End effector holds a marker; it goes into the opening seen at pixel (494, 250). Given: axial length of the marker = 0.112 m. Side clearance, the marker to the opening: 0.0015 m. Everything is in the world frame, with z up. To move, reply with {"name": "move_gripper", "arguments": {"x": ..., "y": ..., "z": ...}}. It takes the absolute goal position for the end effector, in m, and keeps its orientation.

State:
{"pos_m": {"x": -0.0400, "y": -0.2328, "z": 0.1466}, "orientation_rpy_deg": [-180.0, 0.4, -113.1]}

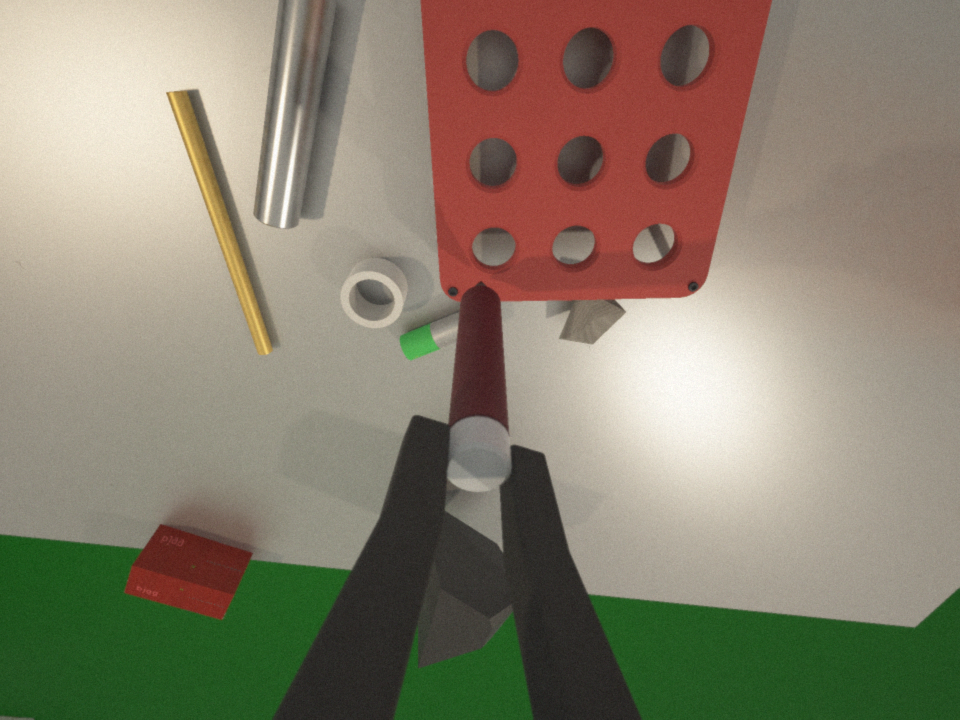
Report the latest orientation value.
[-180.0, 0.4, -113.1]
